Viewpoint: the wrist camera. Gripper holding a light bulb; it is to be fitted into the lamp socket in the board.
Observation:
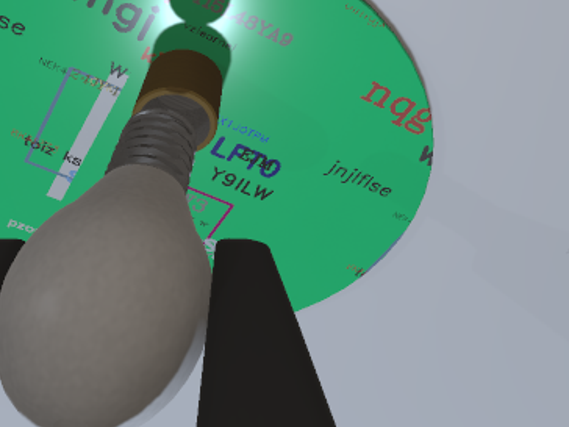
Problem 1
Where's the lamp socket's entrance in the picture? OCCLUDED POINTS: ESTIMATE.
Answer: [174, 123]

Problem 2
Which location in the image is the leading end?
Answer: [160, 136]

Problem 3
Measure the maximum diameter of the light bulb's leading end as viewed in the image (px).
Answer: 73 px

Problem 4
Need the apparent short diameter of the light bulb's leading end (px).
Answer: 56 px

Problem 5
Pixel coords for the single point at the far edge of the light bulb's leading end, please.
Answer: [154, 162]

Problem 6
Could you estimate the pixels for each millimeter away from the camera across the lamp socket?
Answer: 4.3

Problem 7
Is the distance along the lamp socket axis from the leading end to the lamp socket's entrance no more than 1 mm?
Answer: No

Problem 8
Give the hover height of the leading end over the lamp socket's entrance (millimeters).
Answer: 10.9 mm

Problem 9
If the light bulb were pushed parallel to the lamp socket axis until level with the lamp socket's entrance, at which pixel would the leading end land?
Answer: [172, 93]

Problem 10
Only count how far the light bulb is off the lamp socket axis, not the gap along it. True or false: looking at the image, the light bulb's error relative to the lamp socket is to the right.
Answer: False

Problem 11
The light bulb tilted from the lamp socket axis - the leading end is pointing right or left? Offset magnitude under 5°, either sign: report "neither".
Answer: neither

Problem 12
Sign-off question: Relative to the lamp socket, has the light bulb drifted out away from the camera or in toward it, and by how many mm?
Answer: In toward the camera, 6.7 mm

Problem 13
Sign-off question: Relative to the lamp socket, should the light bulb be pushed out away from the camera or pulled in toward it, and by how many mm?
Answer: Out away from the camera, 6.7 mm
